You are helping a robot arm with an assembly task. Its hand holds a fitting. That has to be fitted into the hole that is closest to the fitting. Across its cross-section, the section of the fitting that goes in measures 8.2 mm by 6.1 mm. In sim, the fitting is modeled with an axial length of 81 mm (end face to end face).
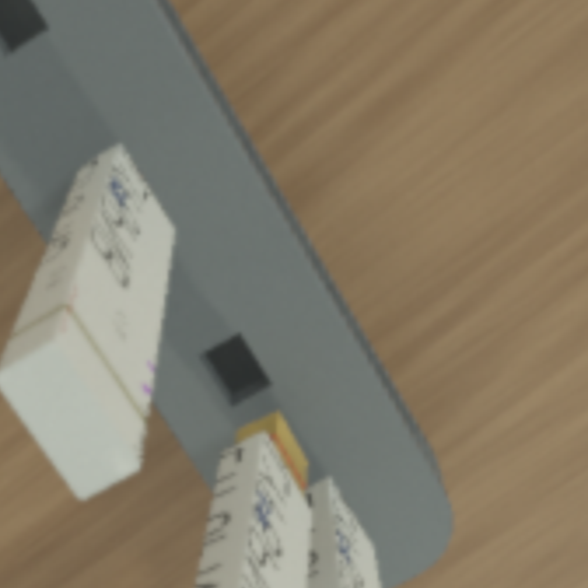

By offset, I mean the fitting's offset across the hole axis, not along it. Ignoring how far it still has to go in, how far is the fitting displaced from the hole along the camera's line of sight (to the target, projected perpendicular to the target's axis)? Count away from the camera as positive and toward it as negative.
+8.4 mm
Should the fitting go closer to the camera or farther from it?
Closer
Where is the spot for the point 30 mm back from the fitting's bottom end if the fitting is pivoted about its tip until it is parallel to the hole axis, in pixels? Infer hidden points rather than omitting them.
(278, 553)
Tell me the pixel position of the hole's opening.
(235, 370)
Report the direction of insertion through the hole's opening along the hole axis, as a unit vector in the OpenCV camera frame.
[0.02, -0.45, 0.89]
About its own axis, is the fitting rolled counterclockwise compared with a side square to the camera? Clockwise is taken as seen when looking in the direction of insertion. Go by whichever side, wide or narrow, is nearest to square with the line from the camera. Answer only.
Yes
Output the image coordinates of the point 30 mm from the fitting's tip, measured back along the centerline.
(256, 559)
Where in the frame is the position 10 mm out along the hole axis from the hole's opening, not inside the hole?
(235, 399)
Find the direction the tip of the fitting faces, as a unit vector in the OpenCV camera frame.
[0.09, -0.48, 0.87]
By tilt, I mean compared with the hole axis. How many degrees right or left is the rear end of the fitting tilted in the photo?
5° left.
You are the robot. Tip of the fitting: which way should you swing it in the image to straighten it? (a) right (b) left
b
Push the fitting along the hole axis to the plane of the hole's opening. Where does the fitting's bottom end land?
(271, 428)
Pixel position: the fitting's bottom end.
(272, 444)
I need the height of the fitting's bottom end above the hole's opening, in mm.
5.4 mm
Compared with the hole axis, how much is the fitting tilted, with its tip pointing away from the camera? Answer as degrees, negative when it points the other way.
-2
